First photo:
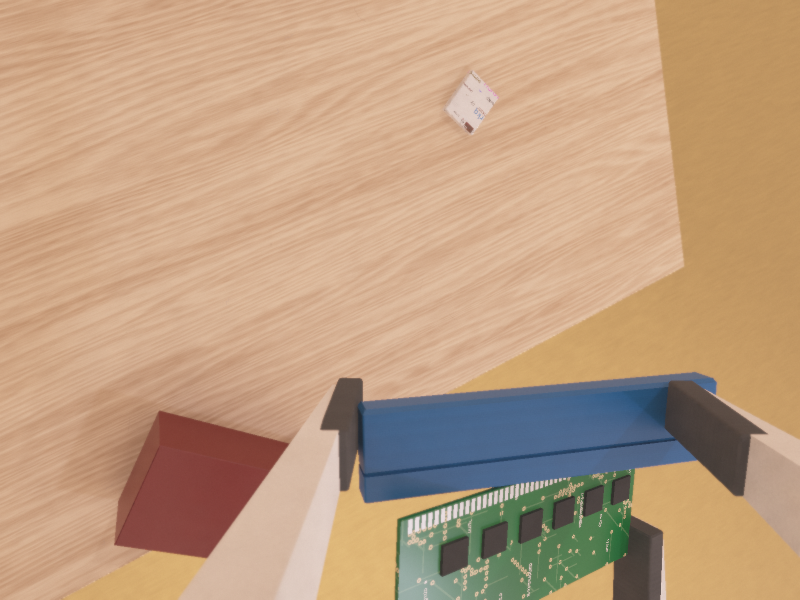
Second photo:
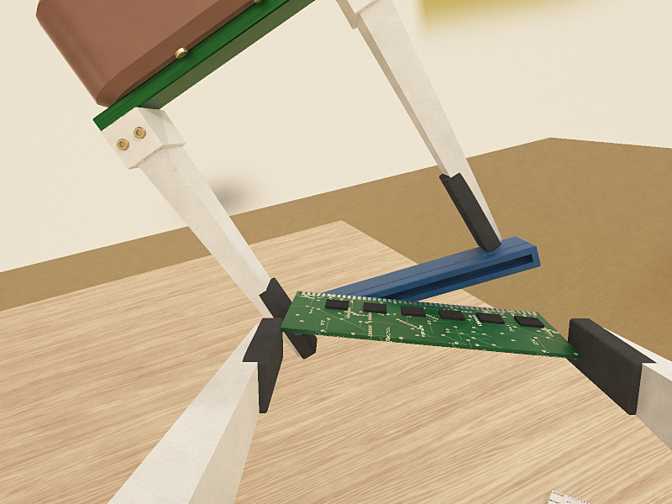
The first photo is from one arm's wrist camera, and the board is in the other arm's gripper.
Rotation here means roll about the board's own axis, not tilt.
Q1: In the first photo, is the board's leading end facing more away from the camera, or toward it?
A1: Toward

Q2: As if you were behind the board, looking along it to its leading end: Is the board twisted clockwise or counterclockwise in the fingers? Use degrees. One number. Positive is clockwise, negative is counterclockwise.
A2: 4

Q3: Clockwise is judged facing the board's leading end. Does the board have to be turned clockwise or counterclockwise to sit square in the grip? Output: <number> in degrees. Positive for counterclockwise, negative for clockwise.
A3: -4

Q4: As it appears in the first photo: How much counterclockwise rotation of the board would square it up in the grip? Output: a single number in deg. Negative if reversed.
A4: -4
